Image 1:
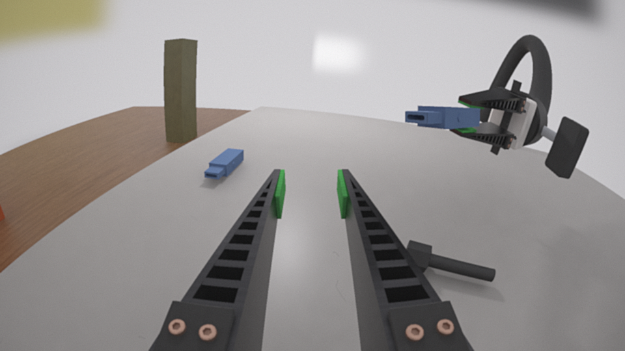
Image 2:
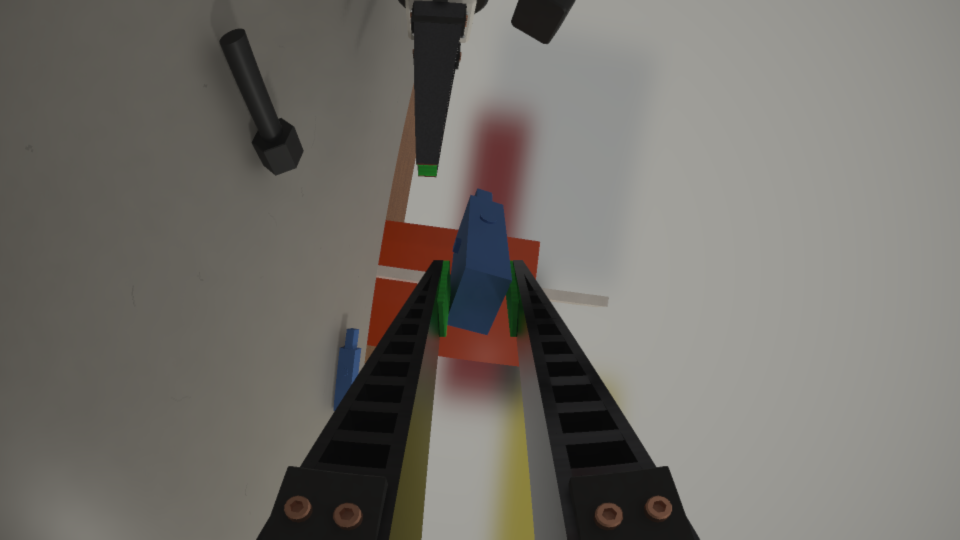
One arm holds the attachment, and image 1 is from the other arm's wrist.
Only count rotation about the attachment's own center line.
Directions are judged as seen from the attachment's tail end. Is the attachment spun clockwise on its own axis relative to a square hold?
yes

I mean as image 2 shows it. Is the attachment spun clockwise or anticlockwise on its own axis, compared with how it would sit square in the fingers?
clockwise
